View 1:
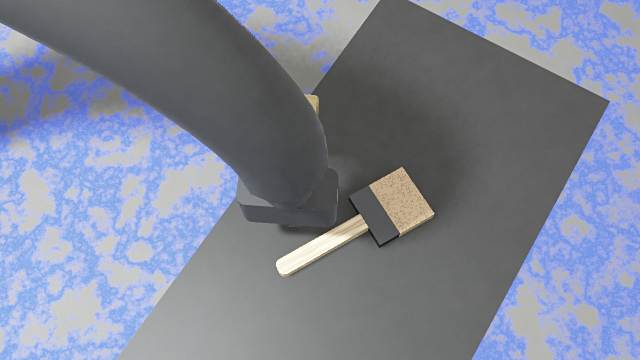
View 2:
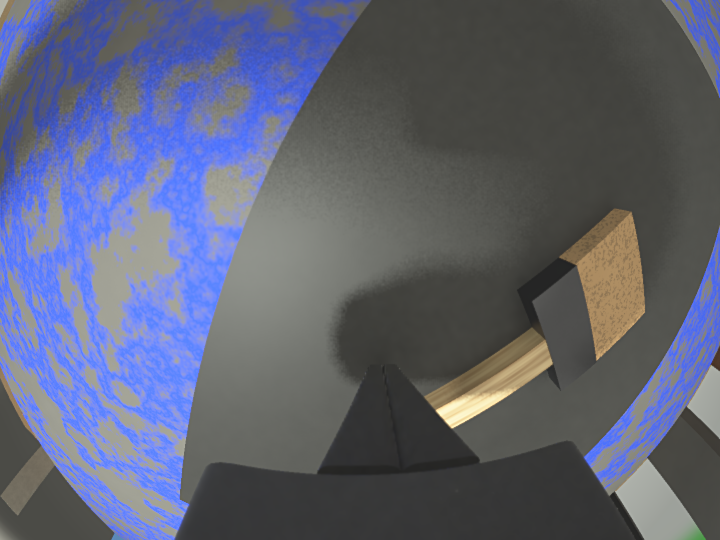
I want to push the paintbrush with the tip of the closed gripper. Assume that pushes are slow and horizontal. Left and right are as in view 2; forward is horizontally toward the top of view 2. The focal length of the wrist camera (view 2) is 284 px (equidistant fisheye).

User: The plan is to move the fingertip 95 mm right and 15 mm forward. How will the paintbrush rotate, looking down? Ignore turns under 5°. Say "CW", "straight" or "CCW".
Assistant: straight

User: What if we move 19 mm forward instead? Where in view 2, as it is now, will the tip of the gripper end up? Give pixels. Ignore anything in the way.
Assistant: (384, 331)
